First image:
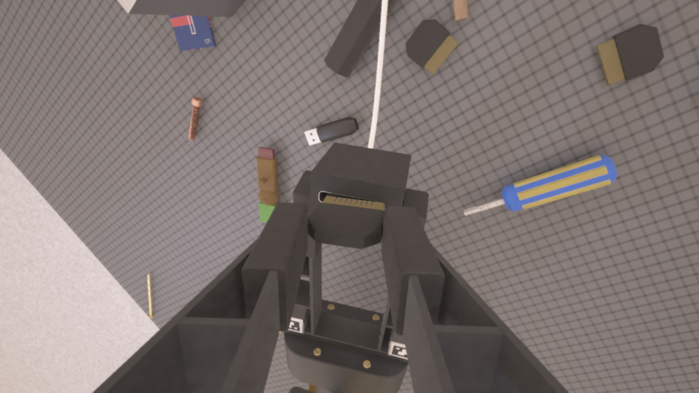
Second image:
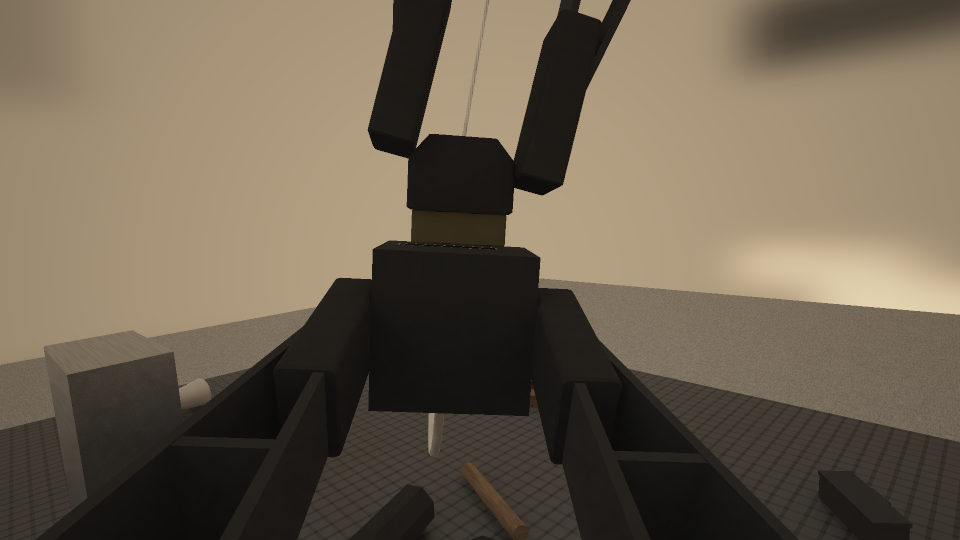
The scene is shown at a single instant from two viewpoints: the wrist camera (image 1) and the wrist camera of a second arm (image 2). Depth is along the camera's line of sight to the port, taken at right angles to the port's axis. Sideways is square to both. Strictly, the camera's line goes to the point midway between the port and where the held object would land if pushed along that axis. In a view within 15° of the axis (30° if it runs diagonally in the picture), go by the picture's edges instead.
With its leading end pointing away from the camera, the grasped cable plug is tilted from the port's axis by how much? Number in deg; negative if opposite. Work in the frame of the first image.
0.0

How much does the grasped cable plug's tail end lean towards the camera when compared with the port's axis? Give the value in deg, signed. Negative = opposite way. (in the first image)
0.0

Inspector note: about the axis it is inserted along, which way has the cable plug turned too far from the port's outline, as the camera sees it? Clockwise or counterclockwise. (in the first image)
counterclockwise

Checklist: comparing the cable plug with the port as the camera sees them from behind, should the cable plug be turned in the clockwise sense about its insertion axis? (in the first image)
Yes

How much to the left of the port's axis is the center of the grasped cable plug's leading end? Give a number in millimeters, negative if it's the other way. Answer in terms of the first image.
-2.5

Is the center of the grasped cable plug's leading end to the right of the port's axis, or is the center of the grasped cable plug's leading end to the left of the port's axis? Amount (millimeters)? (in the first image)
2.5 mm right
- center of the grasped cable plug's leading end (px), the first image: (354, 203)
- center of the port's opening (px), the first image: (348, 201)
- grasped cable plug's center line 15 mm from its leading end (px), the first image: (346, 221)
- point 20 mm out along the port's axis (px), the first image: (337, 226)
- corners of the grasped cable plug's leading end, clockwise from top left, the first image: (325, 195), (385, 202), (384, 211), (325, 204)
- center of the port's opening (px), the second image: (448, 246)
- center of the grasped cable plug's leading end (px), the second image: (457, 243)
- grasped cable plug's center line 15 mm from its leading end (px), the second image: (460, 187)
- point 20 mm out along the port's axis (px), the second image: (451, 170)
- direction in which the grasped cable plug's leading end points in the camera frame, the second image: [-0.06, 0.99, 0.13]
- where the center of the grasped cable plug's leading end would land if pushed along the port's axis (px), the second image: (457, 246)
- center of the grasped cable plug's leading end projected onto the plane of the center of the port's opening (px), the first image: (355, 202)

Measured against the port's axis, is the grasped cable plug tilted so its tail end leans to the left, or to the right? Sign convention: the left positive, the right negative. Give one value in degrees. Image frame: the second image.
0.0
